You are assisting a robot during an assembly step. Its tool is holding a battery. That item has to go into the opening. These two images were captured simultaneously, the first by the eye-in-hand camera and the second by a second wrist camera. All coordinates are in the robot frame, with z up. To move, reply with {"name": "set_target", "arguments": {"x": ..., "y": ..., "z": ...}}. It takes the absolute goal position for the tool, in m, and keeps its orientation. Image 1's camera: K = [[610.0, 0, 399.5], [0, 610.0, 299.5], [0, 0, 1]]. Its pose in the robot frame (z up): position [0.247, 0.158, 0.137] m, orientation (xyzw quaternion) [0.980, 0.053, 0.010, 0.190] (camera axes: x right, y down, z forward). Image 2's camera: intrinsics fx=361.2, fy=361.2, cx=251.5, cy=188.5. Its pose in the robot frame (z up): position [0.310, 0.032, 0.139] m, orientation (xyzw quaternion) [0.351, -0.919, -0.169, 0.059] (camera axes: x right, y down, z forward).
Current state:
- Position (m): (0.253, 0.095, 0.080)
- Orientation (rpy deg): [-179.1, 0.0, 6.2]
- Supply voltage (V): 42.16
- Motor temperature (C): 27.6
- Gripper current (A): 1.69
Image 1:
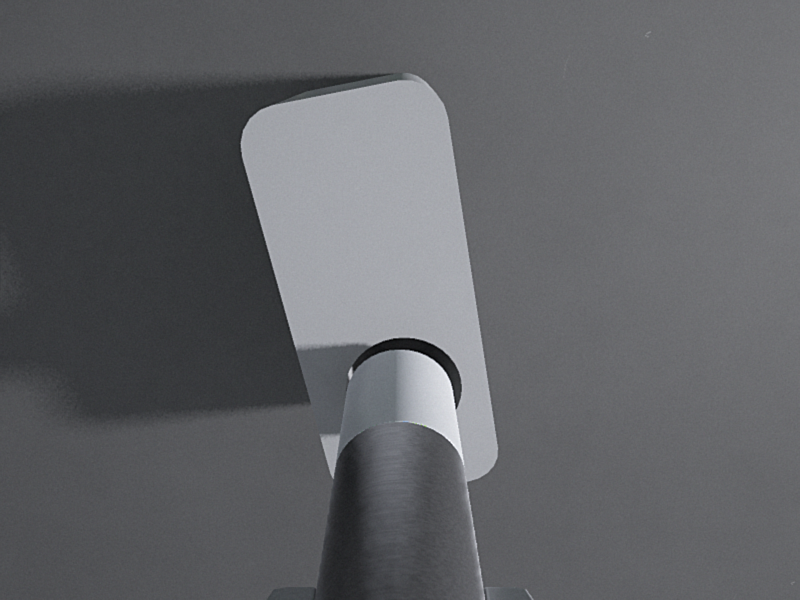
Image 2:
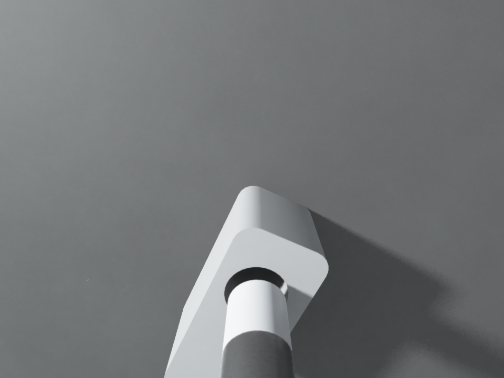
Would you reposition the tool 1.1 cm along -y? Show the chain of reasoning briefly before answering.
Now at (0.253, 0.095, 0.080)
Move by (0.000, -0.011, 0.000)
x: 0.253 + 0.000 = 0.253
y: 0.095 - 0.011 = 0.084
z: 0.080 + 0.000 = 0.080
Answer: {"name": "set_target", "arguments": {"x": 0.253, "y": 0.084, "z": 0.080}}
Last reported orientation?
[-179.1, 0.0, 6.2]
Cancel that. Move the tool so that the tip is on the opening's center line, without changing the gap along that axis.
{"name": "set_target", "arguments": {"x": 0.254, "y": 0.094, "z": 0.080}}
